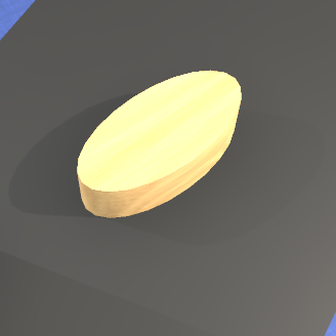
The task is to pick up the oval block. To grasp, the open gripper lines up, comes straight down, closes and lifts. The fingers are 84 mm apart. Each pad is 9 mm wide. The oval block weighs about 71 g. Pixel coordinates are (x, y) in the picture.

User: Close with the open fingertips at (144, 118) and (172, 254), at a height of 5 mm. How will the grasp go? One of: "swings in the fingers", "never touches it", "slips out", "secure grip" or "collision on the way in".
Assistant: collision on the way in
